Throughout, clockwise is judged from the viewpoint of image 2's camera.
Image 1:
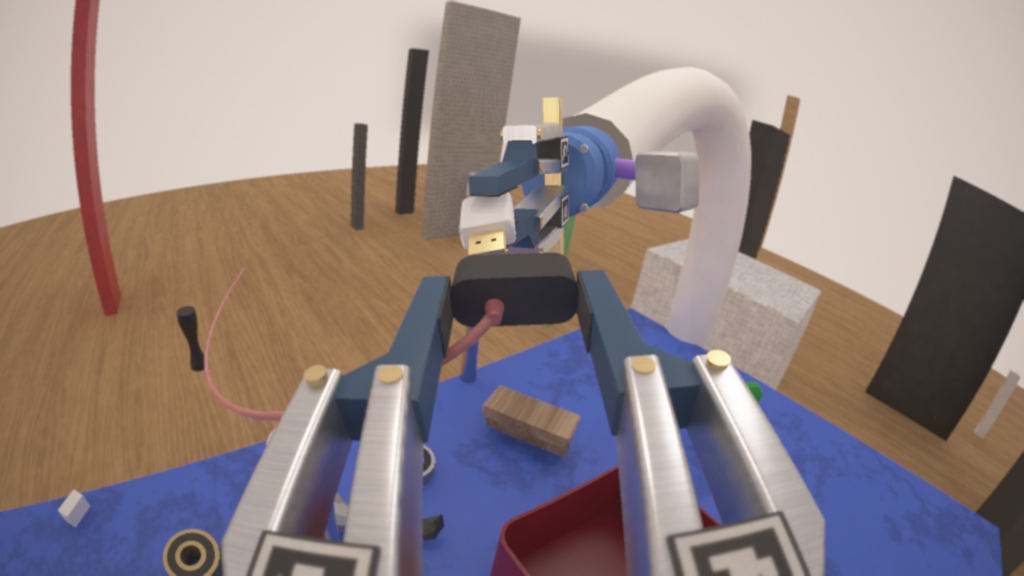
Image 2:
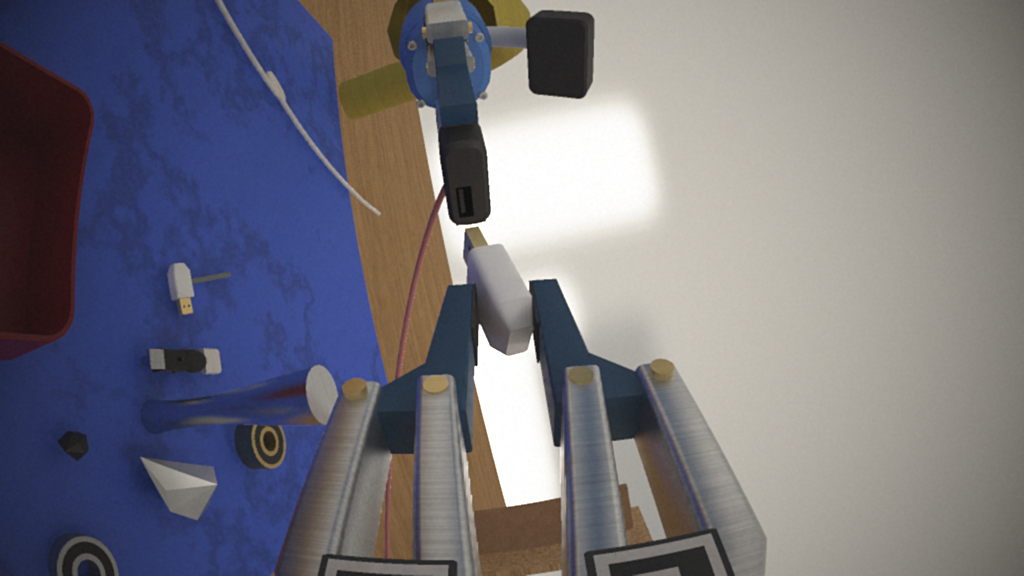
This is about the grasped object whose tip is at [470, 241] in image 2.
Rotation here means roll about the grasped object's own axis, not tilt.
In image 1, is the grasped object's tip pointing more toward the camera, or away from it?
Toward
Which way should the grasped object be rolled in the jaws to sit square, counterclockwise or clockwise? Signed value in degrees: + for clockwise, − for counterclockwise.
-9
